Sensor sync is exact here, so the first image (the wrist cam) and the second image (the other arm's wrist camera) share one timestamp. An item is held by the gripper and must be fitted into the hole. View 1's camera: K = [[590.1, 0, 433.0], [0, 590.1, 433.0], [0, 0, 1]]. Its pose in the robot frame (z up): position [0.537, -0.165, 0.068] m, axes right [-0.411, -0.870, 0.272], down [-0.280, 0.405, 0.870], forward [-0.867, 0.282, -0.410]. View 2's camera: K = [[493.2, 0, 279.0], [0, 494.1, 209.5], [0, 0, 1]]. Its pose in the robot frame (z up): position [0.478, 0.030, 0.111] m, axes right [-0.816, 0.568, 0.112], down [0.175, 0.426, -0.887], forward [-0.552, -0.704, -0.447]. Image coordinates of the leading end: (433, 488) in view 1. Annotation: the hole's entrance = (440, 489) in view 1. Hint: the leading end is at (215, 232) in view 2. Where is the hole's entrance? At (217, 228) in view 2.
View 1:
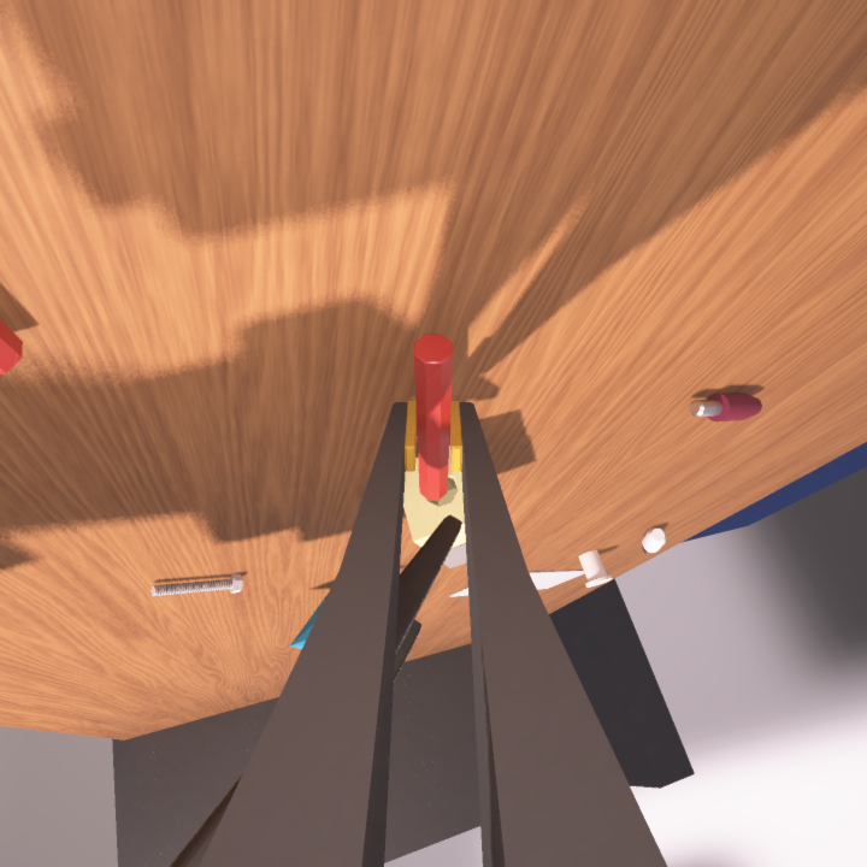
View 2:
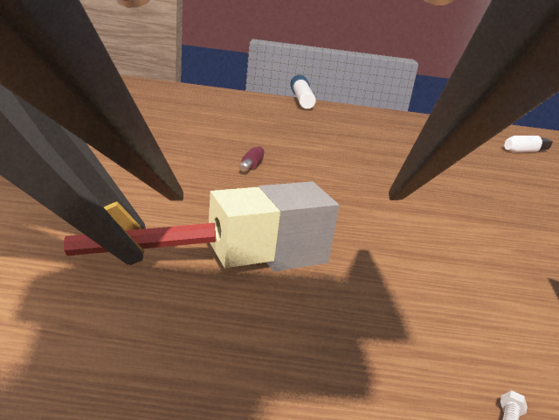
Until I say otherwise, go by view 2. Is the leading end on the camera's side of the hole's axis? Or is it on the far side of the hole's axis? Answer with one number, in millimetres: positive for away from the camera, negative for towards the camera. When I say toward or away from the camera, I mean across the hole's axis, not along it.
-1
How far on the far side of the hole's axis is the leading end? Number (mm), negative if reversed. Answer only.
-1
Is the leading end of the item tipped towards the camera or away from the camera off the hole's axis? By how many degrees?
Towards, 19 deg
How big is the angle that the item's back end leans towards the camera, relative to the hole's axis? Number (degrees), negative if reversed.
-19
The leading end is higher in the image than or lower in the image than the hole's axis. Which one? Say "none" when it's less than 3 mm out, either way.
none
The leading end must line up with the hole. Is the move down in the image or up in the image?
Up
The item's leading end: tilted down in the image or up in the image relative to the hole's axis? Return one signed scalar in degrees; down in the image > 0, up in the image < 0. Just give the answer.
+1
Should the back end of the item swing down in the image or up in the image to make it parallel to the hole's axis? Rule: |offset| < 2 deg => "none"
none
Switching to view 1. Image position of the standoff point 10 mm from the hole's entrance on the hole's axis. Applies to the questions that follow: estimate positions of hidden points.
(431, 478)
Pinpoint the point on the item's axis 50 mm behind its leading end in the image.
(433, 366)
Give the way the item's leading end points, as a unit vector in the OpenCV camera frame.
[0.00, 0.56, 0.83]
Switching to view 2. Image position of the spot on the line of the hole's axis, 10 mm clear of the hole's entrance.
(192, 231)
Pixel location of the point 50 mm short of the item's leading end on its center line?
(82, 244)
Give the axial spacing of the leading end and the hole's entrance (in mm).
1 mm
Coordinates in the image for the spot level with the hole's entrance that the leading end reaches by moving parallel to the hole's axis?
(218, 231)
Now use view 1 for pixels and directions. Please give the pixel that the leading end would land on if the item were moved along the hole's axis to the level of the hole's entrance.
(434, 489)
